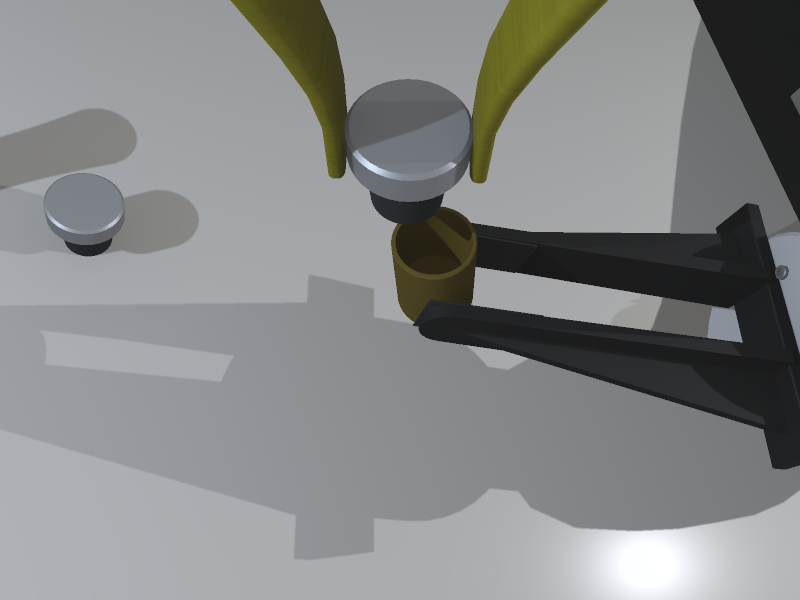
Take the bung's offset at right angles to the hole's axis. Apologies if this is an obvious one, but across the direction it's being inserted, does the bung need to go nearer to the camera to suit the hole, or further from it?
nearer
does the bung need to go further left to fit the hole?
no
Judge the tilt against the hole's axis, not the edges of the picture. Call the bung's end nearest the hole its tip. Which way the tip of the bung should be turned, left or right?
It should be turned to the right.
